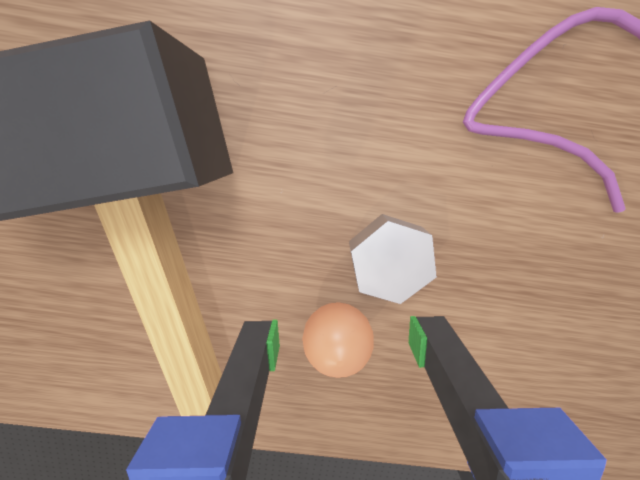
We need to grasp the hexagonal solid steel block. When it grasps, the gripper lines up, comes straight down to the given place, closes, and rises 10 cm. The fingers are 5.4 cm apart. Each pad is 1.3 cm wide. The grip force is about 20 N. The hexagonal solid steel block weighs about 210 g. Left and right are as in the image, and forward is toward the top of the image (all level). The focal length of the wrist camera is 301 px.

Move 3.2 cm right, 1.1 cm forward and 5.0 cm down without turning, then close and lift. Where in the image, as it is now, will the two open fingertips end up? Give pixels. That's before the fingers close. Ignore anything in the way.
(346, 262) and (442, 259)

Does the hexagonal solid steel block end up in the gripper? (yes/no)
yes

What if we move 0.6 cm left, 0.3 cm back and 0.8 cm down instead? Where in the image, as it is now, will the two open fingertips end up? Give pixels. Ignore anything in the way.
(268, 325) and (389, 322)

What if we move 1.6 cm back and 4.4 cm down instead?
(290, 309) and (384, 306)

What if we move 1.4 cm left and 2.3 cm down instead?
(255, 304) and (366, 301)

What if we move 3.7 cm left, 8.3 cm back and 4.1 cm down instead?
(234, 404) and (320, 402)
